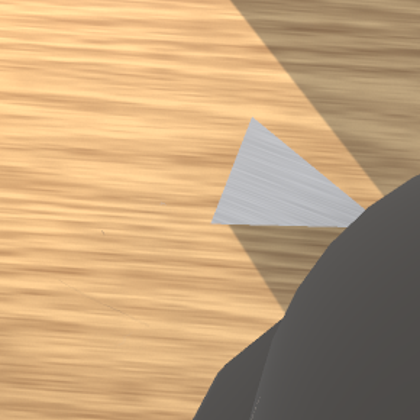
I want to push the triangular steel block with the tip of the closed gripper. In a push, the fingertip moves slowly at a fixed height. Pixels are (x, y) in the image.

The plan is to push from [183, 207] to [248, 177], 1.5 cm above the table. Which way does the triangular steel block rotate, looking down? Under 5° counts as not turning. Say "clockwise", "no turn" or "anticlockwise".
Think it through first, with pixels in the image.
In the image, it goes mostly right.
The center of mass is at [285, 190].
The push's line passes above the center of mass.
Pushing right, above the center of mass, turns it clockwise.
Answer: clockwise
